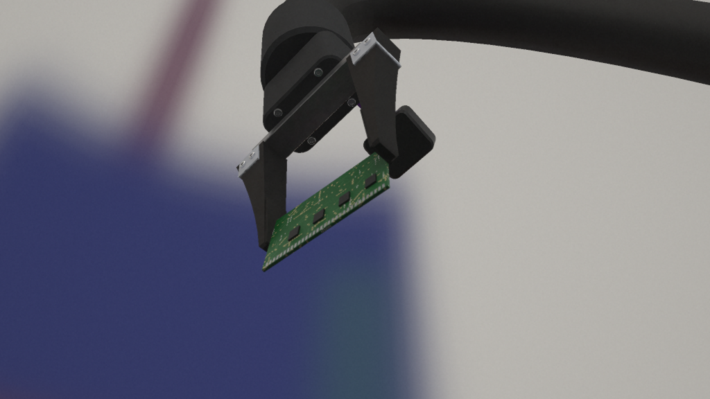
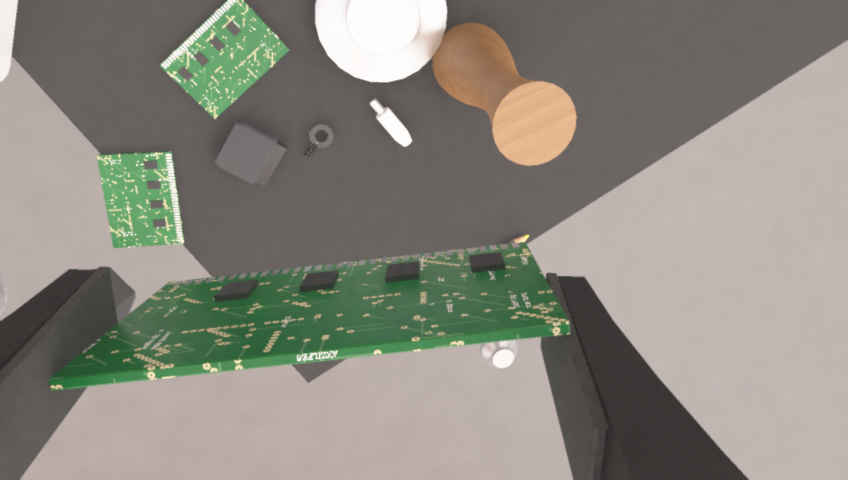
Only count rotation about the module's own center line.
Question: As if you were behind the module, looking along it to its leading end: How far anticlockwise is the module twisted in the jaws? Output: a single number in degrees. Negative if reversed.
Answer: +7
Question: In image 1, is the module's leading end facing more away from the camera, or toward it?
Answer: toward
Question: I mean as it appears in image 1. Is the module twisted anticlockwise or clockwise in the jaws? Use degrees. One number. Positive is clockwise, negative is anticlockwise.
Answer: +7
